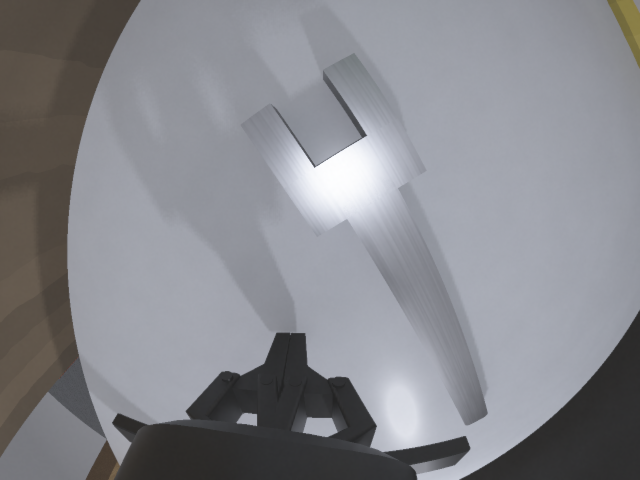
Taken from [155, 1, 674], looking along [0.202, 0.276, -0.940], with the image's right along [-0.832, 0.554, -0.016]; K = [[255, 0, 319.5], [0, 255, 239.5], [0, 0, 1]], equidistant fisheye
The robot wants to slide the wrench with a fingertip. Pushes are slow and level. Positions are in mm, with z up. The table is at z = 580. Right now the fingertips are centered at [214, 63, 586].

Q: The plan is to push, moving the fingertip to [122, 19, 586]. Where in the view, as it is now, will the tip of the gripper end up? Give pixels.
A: [430, 146]

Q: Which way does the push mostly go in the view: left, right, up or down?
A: up

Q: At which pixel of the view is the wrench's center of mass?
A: [432, 317]

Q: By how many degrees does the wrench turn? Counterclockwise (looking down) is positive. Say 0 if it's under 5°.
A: -21
